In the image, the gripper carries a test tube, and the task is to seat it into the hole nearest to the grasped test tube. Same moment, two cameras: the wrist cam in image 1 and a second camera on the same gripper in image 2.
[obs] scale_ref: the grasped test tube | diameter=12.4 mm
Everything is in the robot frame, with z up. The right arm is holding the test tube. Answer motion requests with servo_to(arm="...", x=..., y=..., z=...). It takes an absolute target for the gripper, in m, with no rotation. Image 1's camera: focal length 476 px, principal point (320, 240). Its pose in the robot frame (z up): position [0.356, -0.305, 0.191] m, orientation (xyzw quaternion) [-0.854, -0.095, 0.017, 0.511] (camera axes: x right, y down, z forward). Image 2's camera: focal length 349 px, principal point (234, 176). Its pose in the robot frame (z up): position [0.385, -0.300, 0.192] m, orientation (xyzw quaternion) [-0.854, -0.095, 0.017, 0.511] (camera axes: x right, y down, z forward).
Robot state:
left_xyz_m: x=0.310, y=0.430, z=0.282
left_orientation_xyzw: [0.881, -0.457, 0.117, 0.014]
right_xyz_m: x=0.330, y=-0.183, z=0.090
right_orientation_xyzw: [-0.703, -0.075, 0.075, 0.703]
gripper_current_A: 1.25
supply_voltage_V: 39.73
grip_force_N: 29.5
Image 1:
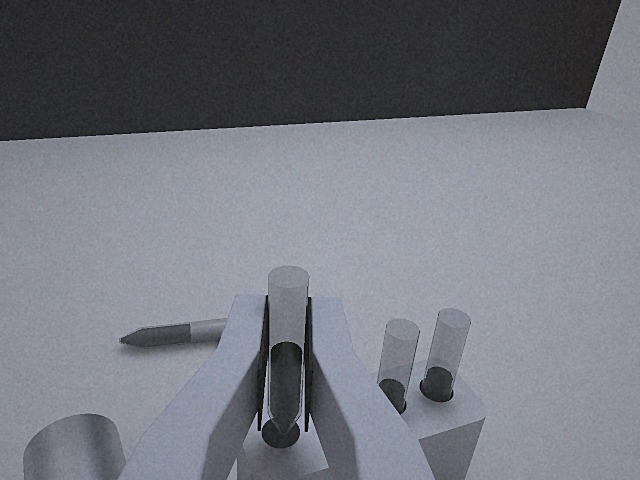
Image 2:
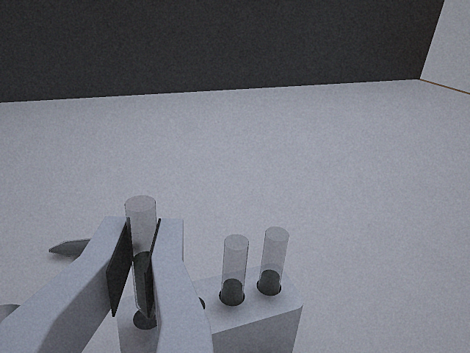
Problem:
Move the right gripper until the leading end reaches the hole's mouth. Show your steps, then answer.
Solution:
Now at x=0.330, y=-0.183, z=0.090
Move by x=-0.001, y=0.000, z=0.000
x: 0.330 - 0.001 = 0.329
y: -0.183 + 0.000 = -0.183
z: 0.090 + 0.000 = 0.090
=> servo_to(arm="right", x=0.329, y=-0.183, z=0.090)

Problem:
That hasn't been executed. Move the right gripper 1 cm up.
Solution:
servo_to(arm="right", x=0.330, y=-0.183, z=0.100)
